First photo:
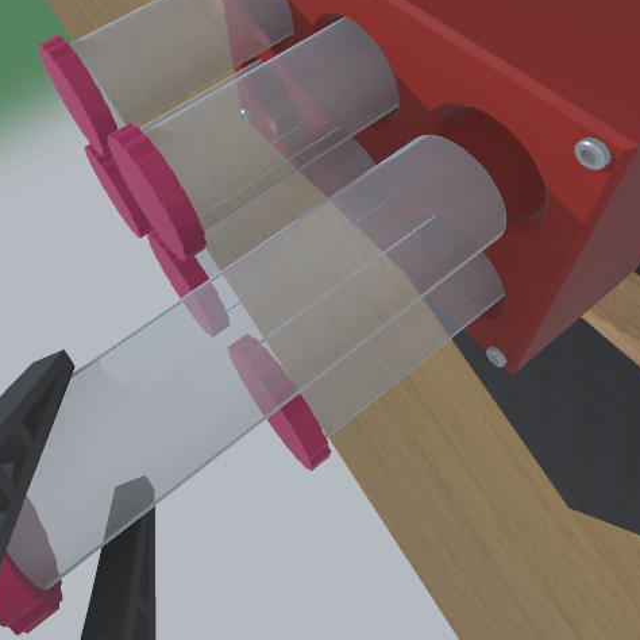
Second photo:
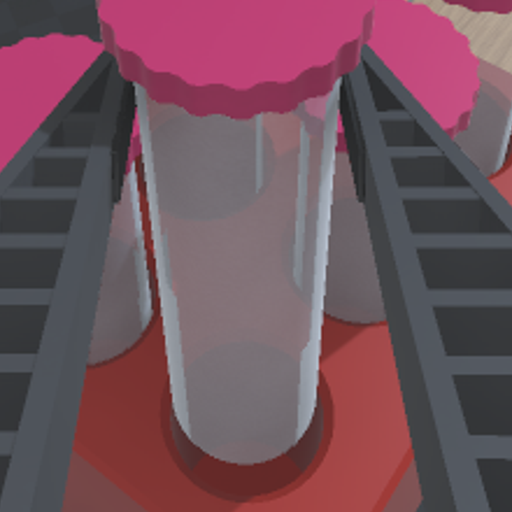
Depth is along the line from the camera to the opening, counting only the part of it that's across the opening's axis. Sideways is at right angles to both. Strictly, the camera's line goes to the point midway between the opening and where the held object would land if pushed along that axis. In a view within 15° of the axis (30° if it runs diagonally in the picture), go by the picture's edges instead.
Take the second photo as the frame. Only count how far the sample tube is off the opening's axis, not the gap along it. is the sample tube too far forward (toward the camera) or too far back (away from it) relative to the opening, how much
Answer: too far back, 0.8 mm
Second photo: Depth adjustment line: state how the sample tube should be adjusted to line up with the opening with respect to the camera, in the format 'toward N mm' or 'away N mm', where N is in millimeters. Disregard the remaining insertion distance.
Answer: toward 0.8 mm
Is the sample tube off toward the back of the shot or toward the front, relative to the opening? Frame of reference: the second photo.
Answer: Toward the back
